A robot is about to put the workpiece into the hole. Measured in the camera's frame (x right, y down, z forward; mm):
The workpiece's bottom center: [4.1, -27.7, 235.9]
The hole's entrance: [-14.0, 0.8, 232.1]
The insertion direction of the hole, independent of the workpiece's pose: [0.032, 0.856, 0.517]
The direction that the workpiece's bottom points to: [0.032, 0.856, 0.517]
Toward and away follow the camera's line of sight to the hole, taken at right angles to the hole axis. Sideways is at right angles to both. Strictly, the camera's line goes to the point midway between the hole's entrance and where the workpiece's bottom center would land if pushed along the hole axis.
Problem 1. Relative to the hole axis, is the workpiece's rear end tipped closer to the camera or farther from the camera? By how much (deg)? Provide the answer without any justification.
0°
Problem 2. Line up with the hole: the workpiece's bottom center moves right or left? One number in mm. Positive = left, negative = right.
19.5
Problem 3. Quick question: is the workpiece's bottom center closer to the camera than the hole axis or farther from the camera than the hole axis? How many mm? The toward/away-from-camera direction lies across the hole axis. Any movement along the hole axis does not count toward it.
farther, 17.2 mm
